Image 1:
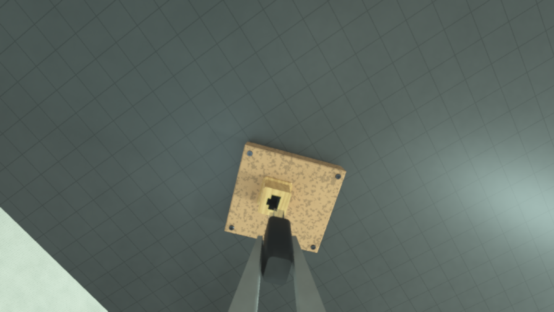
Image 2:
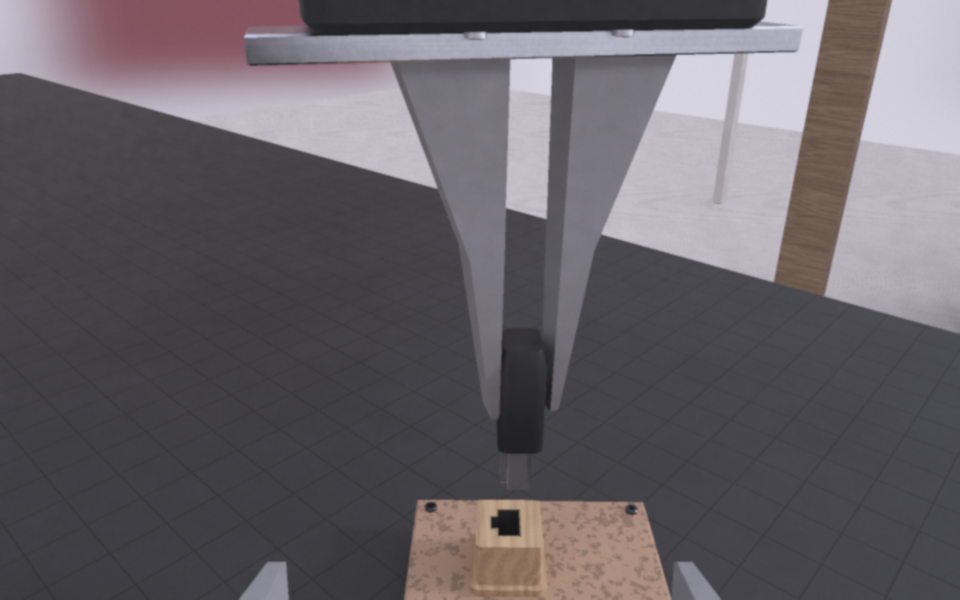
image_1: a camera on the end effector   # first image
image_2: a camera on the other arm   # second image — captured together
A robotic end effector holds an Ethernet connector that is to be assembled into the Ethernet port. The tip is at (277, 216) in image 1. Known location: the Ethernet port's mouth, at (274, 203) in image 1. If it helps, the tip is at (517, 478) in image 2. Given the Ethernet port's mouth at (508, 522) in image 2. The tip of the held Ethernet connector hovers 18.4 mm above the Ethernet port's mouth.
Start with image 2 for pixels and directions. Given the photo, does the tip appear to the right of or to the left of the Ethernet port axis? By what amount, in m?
Right, 0.002 m
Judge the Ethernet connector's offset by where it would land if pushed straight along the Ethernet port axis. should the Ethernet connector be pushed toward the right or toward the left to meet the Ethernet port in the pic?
toward the left
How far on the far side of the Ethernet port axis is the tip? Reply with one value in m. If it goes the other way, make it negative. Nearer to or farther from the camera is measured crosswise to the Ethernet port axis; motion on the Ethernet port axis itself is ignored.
0.000
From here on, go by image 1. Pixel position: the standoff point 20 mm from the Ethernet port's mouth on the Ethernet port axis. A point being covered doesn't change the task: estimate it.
(273, 216)
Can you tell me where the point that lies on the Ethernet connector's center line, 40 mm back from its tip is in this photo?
(277, 258)
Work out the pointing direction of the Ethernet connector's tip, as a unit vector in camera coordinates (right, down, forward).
[0.00, -0.23, 0.97]
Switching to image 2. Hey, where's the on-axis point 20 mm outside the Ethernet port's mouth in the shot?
(510, 472)
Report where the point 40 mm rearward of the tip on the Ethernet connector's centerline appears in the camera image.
(521, 366)
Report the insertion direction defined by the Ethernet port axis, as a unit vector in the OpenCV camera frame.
[-0.01, 0.91, 0.42]
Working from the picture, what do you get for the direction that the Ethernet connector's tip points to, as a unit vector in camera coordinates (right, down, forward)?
[-0.01, 0.91, 0.42]
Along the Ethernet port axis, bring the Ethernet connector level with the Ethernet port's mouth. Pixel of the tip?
(515, 524)
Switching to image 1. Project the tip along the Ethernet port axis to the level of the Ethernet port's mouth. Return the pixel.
(277, 204)
